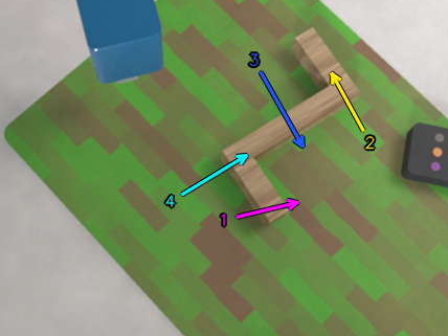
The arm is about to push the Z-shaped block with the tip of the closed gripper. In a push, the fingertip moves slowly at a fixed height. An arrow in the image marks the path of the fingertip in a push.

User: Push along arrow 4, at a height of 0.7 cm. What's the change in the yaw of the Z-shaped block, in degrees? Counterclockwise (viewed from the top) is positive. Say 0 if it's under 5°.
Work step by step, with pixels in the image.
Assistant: The push goes from (182, 194) to (246, 155).
In the image, it goes mostly right.
The center of mass is at (289, 125).
The push's line passes through the center of mass.
Pushing right, through the center of mass, slides it with almost no turn.
Answer: 0
